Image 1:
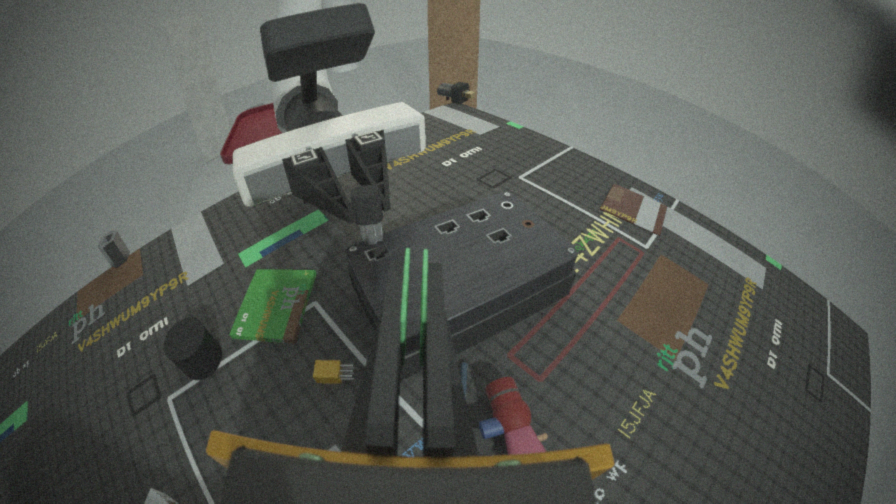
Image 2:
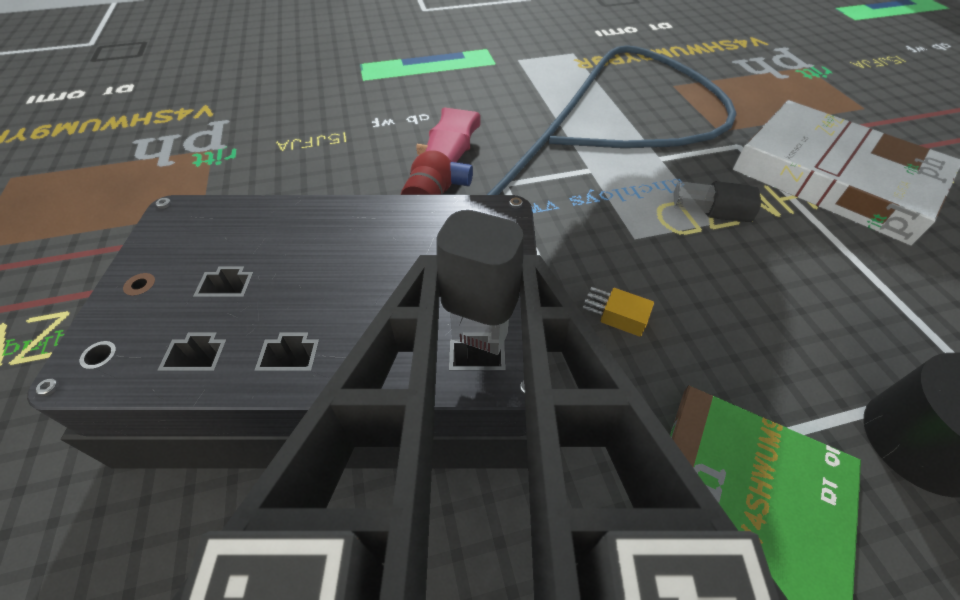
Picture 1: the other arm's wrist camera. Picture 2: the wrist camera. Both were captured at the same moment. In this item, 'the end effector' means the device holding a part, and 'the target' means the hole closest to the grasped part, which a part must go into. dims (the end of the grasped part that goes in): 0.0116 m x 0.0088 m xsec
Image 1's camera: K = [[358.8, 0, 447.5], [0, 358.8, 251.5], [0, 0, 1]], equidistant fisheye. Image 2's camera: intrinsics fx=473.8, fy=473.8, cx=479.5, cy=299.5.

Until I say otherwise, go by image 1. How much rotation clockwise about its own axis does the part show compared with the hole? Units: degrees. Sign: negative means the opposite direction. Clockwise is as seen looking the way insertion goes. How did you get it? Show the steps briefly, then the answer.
Across its tip, its midline runs from (363, 239) to (382, 237)
Matched to the hole, that would run from (364, 241) to (382, 235)
So it's rolled about 22° clockwise
So: 22
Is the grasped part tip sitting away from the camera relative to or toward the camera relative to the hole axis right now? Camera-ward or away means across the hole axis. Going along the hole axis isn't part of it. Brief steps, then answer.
Image 1: tip at (373, 238), hole at (377, 252)
Image 2: tip at (480, 336), hole at (477, 354)
Let g be the gap along the axis, d the offset away from image 1's camera, and s the offset to the right in image 1
s ≈ -1.1 mm
In image 1 it looks 8.6 mm out along the axis: 0.73 g + 0.68 d = 8.6
In image 2 it looks 4.2 mm out along the axis: 0.53 g - 0.82 d + 0.21 s = 4.2
Solving: g = 10.5 mm, d = 1.4 mm
So: away
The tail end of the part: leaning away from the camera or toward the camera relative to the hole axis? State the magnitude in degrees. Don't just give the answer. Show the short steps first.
If it were straight, the part would be seen about 49° from end-on
It's seen about 50° from end-on
Its tail end leans 50 - 49 = 1° away from the camera, so its tip points toward the camera
So: away, 1 degree
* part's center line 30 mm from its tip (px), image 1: (365, 196)
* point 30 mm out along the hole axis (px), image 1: (370, 213)
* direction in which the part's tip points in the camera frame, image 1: [0.01, 0.73, 0.69]
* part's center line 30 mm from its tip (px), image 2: (480, 249)
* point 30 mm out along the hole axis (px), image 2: (476, 278)
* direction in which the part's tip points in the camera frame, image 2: [0.00, 0.61, 0.79]
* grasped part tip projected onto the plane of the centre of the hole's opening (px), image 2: (480, 359)
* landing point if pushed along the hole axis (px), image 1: (375, 251)
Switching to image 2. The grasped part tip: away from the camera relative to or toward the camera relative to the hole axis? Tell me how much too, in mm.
toward, 1.6 mm
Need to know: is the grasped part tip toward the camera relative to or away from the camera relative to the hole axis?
toward
